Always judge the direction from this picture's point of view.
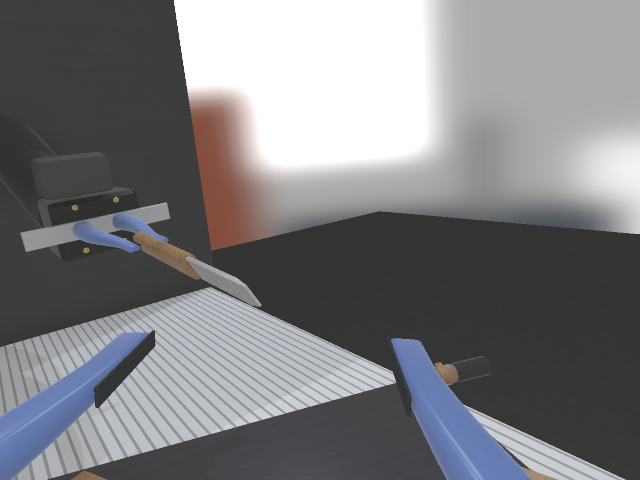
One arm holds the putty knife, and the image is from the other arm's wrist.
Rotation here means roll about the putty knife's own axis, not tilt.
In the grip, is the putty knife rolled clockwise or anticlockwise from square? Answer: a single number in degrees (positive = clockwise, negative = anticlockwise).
-27
